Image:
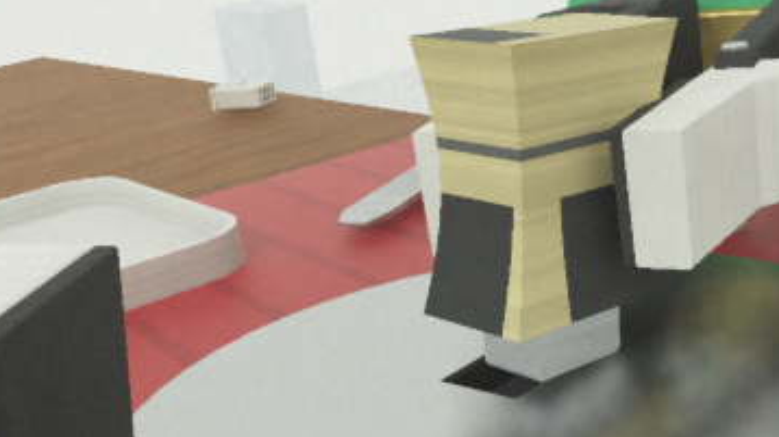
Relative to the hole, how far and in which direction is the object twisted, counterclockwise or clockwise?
It's twisted 5° clockwise.

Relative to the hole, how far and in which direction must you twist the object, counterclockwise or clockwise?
Twist it 5° counterclockwise.

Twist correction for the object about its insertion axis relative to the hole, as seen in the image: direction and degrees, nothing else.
counterclockwise 5°

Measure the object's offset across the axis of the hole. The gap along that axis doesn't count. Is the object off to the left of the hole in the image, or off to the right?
It's off to the right.

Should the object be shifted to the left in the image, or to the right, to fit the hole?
It should be shifted to the left.

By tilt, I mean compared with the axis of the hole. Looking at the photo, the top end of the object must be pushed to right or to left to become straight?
left

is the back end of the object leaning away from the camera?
yes

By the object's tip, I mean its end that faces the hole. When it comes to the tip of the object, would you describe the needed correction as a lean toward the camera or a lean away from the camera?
Away

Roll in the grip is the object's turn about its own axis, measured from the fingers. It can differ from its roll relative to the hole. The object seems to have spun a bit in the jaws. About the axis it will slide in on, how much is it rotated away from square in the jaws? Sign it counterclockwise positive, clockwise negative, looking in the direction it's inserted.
-17°

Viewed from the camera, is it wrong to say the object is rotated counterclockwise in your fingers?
Yes

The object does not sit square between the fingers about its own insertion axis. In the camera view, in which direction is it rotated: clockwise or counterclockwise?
Clockwise

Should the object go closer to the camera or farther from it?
Farther

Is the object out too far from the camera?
No

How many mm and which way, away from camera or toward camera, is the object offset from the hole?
3.6 mm toward the camera.
